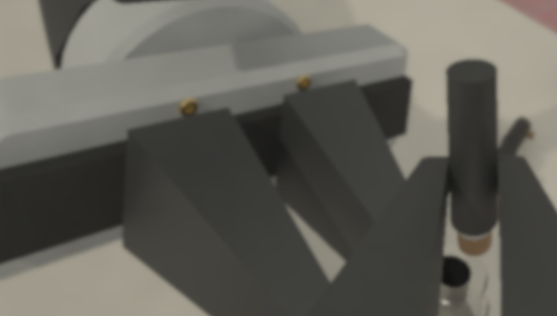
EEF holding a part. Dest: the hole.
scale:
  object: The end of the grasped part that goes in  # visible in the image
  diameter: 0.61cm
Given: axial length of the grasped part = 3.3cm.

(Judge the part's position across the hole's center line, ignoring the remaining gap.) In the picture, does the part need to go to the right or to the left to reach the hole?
It needs to go to the left.
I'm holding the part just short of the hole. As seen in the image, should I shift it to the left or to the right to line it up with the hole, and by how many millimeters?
To the left, 3 mm
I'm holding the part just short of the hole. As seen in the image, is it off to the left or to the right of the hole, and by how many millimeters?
To the right, 3 mm
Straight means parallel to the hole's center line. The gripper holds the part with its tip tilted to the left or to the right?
The tip is tilted to the right.
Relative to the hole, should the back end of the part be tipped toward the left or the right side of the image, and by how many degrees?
Toward the right side, 12 degrees
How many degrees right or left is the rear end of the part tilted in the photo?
12° left.
